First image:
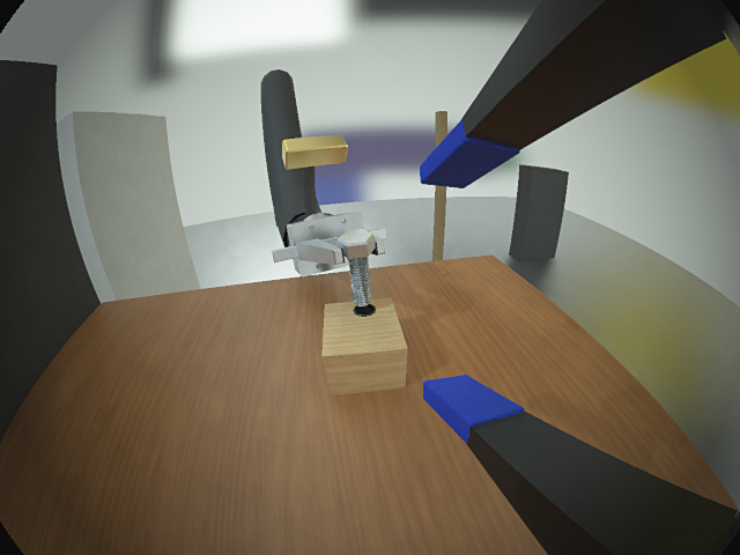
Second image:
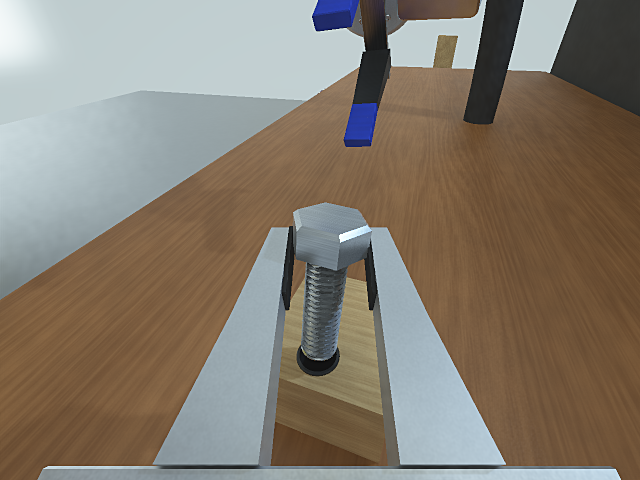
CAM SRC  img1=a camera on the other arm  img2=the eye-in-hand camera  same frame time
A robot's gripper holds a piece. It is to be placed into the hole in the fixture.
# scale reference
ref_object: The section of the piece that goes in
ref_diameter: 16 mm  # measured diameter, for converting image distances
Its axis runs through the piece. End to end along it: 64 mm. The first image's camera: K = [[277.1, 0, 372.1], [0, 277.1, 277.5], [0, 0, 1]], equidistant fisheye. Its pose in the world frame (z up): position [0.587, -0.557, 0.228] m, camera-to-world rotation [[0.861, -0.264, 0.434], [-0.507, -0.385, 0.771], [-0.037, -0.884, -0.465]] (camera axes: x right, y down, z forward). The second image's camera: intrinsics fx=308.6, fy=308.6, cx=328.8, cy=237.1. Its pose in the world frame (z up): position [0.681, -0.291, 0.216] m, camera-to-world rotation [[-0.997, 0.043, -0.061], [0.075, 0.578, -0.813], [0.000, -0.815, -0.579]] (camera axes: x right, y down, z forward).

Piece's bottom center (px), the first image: [362, 300]
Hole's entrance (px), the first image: [364, 308]
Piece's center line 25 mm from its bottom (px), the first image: [360, 277]
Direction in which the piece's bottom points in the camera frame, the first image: [0.07, 0.81, 0.58]
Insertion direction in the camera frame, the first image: [0.04, 0.88, 0.47]
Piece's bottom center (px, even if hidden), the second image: [318, 347]
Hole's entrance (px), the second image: [318, 354]
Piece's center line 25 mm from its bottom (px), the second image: [323, 303]
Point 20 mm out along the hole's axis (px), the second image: [317, 326]
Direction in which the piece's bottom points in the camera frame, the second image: [-0.09, 0.87, 0.49]
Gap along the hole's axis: 8 mm
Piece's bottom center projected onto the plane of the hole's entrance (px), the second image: [319, 357]
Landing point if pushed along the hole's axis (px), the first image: [363, 308]
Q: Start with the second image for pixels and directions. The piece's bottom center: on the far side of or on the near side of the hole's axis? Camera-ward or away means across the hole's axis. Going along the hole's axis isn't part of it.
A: Near side
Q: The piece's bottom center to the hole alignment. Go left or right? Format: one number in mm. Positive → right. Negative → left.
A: 0
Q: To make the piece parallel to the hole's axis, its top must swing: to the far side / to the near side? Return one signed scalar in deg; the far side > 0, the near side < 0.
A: -6
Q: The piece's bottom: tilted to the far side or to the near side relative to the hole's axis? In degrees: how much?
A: Near side, 6°
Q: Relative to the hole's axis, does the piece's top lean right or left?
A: Right
